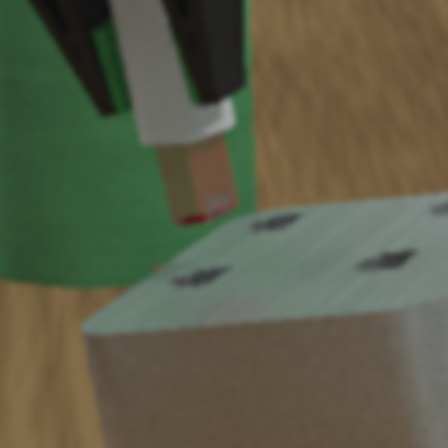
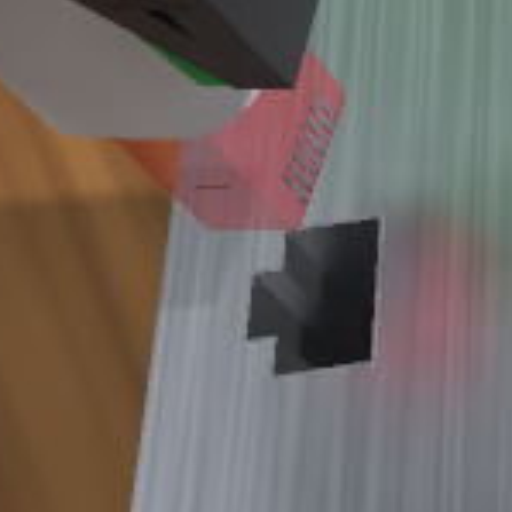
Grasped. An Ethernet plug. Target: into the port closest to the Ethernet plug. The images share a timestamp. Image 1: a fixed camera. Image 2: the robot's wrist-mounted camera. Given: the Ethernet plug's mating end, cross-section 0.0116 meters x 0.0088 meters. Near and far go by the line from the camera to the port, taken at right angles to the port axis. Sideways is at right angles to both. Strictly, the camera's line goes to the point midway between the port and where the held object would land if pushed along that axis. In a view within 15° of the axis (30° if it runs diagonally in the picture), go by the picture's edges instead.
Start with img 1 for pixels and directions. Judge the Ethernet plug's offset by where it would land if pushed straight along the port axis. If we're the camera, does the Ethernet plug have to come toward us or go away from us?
toward us
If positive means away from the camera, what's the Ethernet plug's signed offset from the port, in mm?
+6 mm
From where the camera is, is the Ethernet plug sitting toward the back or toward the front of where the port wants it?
back
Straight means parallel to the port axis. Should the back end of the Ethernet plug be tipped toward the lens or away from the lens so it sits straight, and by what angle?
Toward the lens, 2°
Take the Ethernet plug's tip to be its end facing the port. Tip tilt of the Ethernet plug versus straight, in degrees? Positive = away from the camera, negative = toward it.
-2°
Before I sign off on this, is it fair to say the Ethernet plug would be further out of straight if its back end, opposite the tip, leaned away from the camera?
Yes
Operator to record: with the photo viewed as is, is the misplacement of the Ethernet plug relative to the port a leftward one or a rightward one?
Rightward
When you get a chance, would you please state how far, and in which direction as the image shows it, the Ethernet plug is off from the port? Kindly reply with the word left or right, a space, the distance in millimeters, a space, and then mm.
right 3 mm
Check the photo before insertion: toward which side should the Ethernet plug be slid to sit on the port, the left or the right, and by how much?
The left, 3 mm
